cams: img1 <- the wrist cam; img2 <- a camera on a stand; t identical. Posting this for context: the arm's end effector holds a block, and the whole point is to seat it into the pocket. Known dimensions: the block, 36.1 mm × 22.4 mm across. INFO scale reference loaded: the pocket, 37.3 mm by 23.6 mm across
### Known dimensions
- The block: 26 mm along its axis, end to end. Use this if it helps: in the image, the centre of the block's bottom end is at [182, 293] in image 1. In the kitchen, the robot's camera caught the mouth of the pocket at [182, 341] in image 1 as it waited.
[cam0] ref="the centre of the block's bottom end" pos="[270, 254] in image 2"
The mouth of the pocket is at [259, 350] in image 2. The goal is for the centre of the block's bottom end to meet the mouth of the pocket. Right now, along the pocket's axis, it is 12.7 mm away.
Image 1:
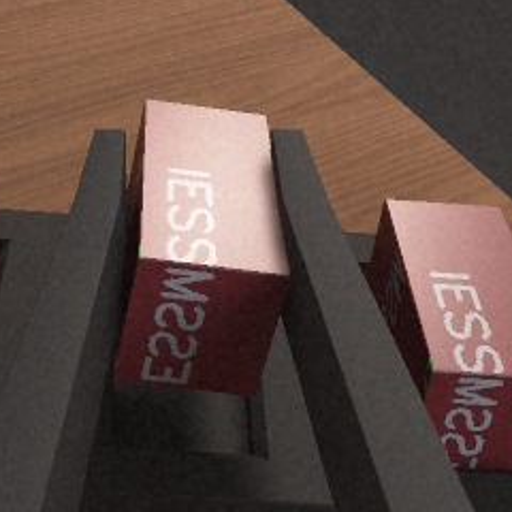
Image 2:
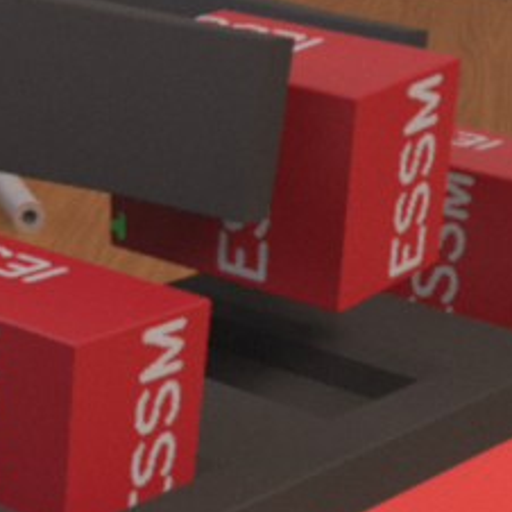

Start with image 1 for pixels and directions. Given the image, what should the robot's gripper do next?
Tilt the block's top 5 degrees left, pivoting on its leading end. Move the block 1.0 mm right and 0.9 mm away from the camera. Then guide it straight in.
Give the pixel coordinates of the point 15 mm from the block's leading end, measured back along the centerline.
[198, 229]
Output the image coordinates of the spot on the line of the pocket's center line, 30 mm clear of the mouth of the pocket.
[198, 215]
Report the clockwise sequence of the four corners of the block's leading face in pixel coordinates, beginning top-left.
[123, 207], [238, 222], [254, 397], [112, 381]
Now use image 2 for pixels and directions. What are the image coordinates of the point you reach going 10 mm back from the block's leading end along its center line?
[275, 179]
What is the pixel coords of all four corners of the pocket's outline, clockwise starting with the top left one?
[96, 334], [203, 298], [427, 367], [325, 411]
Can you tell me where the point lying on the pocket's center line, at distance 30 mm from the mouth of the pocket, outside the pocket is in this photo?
[286, 122]
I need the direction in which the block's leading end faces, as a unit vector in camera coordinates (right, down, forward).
[0.02, 0.84, 0.54]
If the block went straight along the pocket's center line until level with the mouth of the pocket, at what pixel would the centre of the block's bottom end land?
[260, 347]
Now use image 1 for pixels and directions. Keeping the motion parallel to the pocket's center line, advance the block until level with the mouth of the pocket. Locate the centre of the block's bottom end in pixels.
[176, 344]
